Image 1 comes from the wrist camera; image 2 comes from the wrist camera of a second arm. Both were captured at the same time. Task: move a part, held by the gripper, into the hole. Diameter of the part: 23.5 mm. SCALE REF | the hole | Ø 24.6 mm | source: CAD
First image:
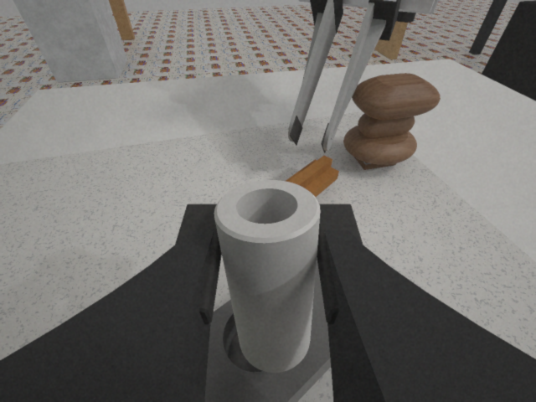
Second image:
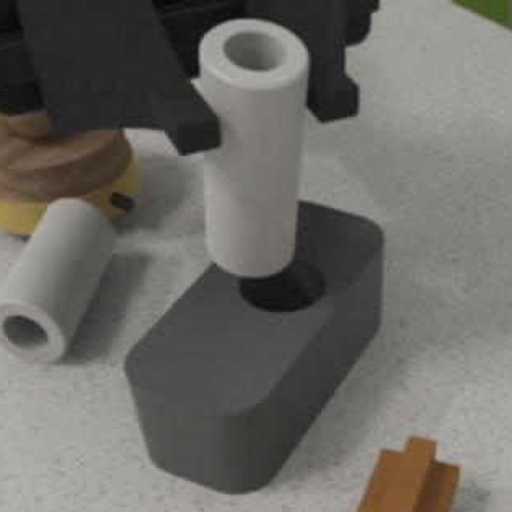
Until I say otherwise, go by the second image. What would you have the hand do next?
Tilt the part's top 5.8° left and 9.1° farther from the camera, pivoting on its tip. Shift the part 8 mm right and 2 mm closer to the camera. Then guide it straight in.
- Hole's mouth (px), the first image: (255, 334)
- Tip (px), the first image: (274, 334)
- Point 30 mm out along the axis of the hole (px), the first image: (252, 297)
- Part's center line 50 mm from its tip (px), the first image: (267, 214)
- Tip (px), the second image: (250, 245)
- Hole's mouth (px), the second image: (282, 284)
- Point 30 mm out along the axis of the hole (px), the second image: (275, 183)
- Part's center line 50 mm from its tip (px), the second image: (254, 64)
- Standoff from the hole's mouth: 12 mm
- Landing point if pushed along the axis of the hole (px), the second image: (254, 282)
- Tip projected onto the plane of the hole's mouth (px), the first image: (274, 346)
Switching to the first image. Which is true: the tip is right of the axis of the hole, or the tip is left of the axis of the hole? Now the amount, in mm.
Right, 7 mm
